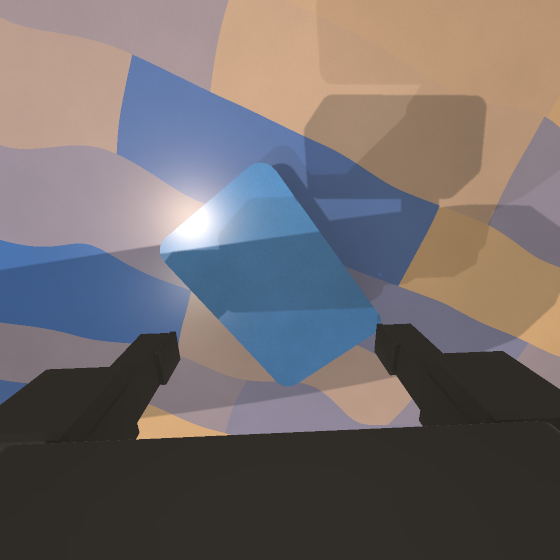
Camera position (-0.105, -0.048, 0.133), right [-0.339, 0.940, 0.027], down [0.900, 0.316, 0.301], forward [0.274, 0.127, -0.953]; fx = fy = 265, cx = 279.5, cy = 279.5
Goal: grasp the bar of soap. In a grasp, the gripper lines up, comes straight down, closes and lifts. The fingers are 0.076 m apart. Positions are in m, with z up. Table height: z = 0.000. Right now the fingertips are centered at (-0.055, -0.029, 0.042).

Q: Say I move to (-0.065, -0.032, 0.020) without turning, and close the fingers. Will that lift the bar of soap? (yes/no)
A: no

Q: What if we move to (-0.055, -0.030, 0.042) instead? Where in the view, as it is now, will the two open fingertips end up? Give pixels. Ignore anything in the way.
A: (176, 344) and (372, 336)

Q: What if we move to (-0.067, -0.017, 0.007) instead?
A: (230, 293) and (379, 288)

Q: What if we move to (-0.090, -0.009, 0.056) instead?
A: (253, 293) and (495, 284)

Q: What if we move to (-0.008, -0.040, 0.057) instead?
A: (105, 463) and (307, 454)
